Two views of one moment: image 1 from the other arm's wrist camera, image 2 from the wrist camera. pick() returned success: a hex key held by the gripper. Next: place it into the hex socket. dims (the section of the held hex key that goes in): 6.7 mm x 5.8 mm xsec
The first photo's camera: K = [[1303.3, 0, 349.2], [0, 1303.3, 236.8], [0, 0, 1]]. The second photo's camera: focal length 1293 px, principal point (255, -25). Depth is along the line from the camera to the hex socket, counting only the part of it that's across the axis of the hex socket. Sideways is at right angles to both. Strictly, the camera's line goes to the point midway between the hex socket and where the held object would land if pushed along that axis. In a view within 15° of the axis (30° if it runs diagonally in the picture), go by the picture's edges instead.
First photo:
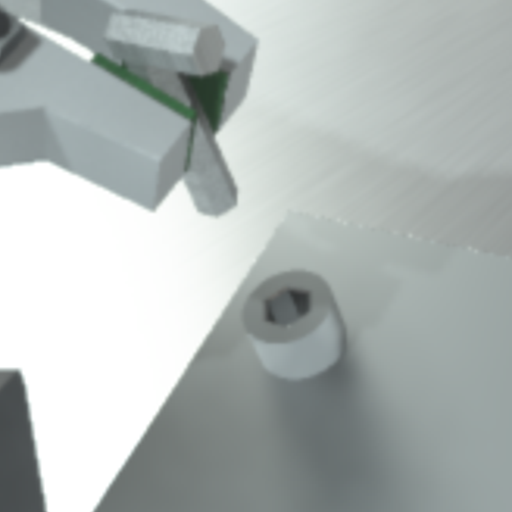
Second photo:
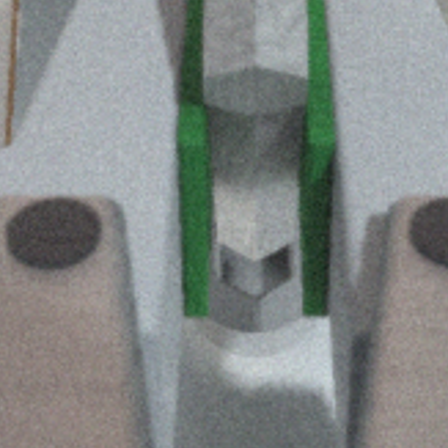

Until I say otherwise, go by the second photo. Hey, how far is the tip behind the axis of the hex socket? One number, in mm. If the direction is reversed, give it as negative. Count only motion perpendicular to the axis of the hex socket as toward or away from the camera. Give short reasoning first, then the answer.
The second photo: tip at (255, 221), hex socket at (255, 256)
The first photo: tip at (219, 203), hex socket at (287, 306)
Let g be the gap along the axis, d the offset away from the second photo's camera, and s the offset to the right in the second photo
s ≈ 0.0 mm
In the second photo it looks 2.6 mm out along the axis: 0.31 g + 0.95 d = 2.6
In the first photo it looks 17.5 mm out along the axis: 0.68 g - 0.56 d - 0.47 s = 17.5
Solving: g = 22.1 mm, d = -4.5 mm
So: -4.5

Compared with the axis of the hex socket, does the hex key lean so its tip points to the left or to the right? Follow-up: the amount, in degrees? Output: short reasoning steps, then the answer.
Tip at (255, 221)
30 mm back along its center line: (255, 45)
If it were straight, that would be at (255, 45)
The difference has a component of 0.0 px to the left
At about 17.28 px/mm, that's 0.0 / 17.28 = 0.0 mm
Its rear end leans asin(0.0 / 30) = 0° that way
So: 0°
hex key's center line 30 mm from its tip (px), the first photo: (144, 42)
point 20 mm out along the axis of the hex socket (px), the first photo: (247, 218)
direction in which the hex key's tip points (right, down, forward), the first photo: [0.25, 0.66, 0.71]
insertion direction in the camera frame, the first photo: [0.25, 0.66, 0.71]
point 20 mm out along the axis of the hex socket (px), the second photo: (255, 178)
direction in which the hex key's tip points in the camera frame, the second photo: [0.00, 0.50, 0.86]
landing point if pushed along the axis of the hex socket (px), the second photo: (255, 302)
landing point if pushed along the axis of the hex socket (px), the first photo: (263, 299)

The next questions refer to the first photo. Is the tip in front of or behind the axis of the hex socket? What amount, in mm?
behind, 3.4 mm

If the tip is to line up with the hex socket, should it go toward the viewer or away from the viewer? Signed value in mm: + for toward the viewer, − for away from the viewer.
+3.4
